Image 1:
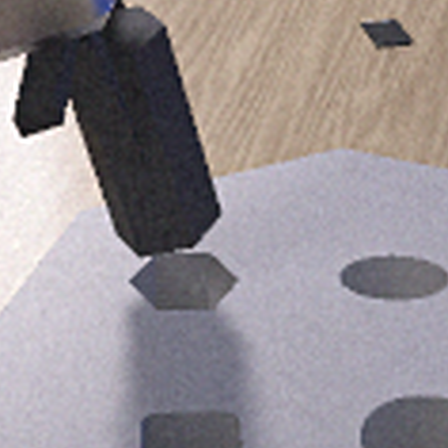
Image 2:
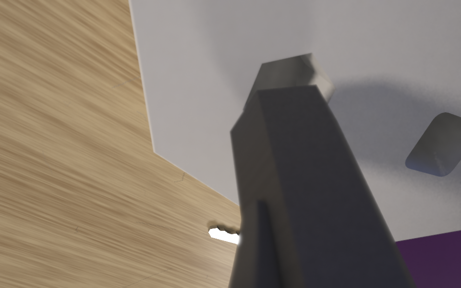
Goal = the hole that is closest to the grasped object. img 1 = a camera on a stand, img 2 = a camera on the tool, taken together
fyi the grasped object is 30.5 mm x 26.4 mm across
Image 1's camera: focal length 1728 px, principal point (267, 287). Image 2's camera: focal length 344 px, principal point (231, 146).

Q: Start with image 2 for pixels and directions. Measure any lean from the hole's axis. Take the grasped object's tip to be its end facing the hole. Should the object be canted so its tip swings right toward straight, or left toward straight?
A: Left
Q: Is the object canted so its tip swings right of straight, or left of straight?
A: Right
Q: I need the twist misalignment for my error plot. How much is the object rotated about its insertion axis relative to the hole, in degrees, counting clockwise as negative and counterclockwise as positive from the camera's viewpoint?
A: -4°
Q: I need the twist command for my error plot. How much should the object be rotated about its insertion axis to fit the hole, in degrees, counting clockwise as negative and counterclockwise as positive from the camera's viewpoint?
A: 4°
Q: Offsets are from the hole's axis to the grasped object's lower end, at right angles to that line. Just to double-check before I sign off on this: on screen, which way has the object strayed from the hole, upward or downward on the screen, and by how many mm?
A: Downward, 1.6 mm
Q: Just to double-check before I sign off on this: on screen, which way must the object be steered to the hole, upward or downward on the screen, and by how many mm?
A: Upward, 1.6 mm
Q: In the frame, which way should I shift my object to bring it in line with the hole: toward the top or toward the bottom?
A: top
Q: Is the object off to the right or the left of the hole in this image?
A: The left
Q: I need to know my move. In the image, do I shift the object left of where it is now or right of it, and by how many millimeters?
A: Right of it, 6.8 mm
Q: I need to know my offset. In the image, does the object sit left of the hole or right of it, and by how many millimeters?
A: Left of it, 6.8 mm
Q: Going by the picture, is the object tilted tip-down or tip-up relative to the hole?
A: tip-up
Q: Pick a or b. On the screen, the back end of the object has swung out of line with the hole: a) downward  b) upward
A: a
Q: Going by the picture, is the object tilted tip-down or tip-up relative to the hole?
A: tip-up
